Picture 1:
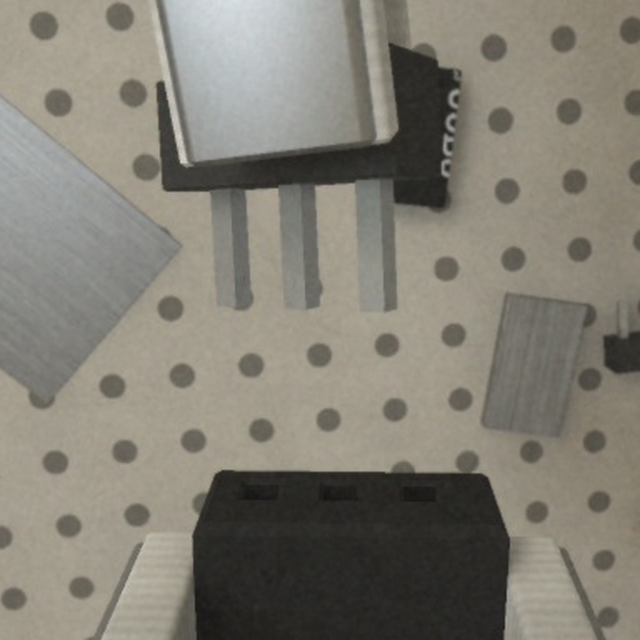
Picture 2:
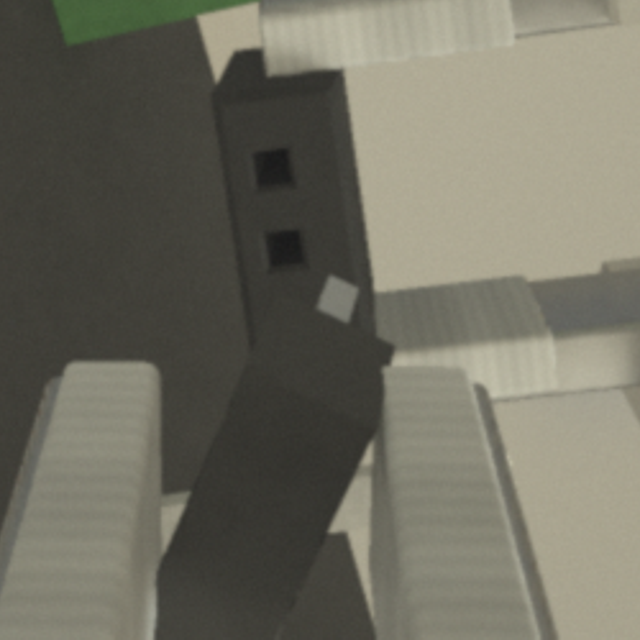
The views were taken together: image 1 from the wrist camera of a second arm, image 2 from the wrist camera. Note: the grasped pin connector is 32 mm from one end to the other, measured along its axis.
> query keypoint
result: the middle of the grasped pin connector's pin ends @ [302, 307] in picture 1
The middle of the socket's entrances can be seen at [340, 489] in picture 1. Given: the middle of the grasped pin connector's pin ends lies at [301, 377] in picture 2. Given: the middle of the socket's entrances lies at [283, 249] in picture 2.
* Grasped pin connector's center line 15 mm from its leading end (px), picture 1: [297, 198]
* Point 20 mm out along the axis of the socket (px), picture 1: [341, 363]
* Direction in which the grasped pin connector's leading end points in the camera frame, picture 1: [0.04, 1.00, 0.09]
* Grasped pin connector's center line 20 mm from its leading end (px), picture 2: [266, 478]
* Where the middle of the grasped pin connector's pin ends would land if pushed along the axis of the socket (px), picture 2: [310, 283]
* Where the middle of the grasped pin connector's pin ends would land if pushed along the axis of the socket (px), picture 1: [303, 499]

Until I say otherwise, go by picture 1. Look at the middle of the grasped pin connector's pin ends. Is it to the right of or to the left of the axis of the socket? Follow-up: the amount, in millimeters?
6 mm left

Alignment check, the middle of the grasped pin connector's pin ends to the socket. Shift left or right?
Right

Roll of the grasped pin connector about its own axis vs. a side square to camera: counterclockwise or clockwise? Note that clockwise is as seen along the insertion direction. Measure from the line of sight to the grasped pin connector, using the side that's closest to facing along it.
Clockwise

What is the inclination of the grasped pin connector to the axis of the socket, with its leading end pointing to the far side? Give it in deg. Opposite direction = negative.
-8

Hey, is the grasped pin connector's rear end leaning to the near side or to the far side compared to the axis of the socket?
Far side

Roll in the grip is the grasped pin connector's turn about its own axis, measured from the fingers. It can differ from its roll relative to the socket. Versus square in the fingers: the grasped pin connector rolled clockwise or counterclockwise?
Clockwise

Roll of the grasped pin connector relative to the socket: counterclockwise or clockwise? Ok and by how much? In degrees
30 degrees clockwise

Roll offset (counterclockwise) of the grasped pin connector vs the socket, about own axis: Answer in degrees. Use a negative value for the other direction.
-30

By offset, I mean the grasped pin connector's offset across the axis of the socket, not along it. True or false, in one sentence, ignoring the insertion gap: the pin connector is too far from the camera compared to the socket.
False, it is not too far from the camera.

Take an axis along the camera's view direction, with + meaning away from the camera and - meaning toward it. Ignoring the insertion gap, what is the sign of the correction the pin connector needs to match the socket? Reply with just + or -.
+
